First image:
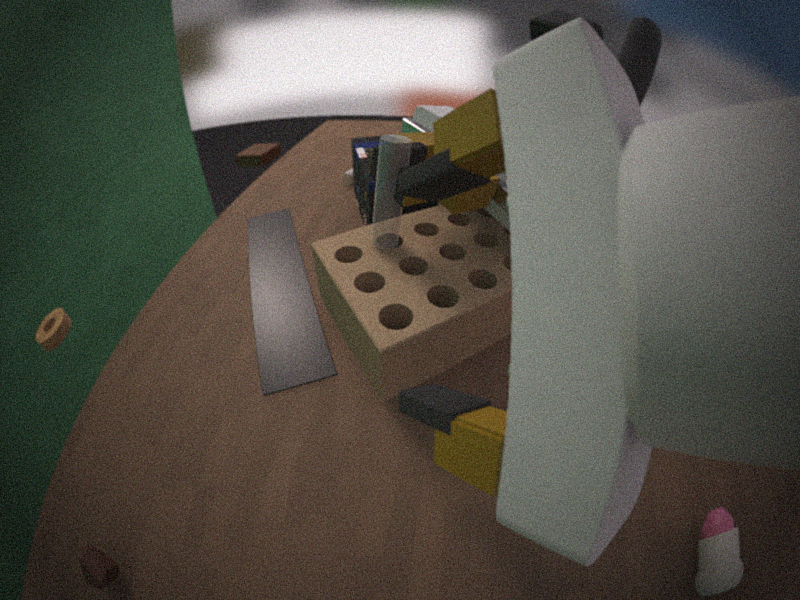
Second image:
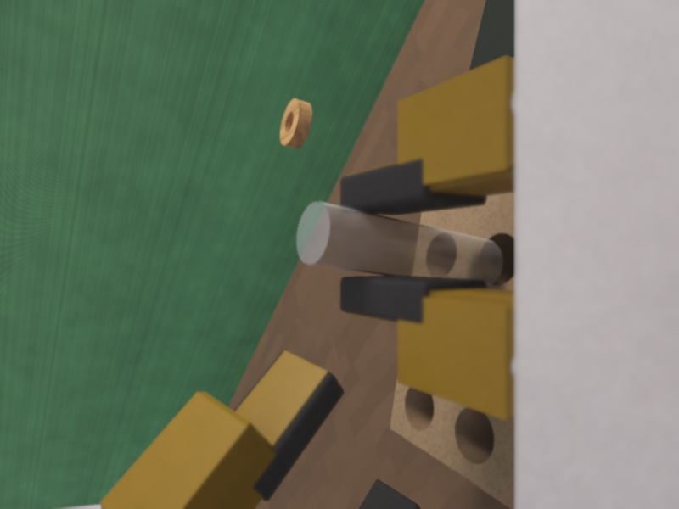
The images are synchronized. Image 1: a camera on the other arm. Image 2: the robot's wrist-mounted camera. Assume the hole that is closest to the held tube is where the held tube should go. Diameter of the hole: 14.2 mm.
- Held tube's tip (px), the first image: [384, 243]
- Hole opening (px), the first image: [389, 240]
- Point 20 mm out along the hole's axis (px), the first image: [389, 207]
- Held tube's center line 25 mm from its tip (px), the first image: [389, 199]
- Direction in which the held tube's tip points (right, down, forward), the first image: [-0.12, 0.72, 0.69]
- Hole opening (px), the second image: [498, 259]
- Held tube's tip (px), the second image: [484, 263]
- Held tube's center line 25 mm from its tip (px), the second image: [417, 251]
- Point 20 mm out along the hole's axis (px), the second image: [440, 247]
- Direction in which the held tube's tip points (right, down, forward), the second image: [0.82, 0.13, 0.56]
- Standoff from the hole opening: 0.7 mm
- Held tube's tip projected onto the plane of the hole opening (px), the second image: [486, 264]
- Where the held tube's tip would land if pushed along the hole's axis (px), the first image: [384, 244]
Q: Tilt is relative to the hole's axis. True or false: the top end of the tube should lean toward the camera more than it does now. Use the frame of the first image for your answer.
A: True
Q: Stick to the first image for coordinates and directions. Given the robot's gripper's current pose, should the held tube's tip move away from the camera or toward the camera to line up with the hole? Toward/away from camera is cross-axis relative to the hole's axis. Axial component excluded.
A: Away
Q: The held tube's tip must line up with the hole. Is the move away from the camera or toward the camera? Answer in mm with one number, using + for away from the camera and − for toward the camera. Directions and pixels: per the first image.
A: 3.4
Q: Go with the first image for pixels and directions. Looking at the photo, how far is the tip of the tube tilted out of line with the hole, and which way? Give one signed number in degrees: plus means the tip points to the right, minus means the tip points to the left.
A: -5°
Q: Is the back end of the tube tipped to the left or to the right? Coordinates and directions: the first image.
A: right
